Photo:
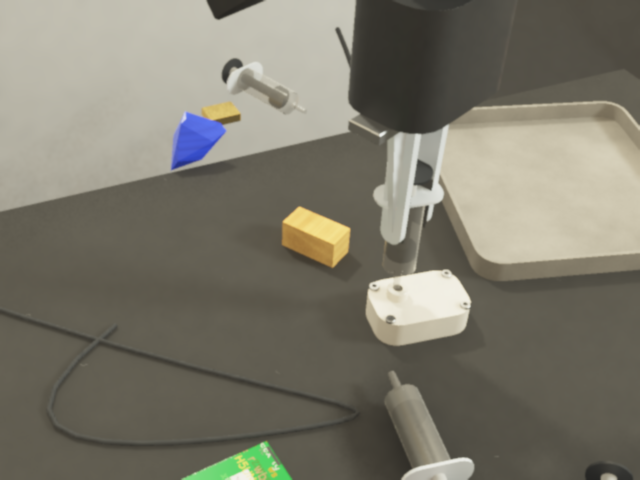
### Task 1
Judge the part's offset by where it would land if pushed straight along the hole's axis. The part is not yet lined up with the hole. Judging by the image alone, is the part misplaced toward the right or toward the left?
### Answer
Toward the left
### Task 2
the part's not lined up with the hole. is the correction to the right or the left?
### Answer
to the right
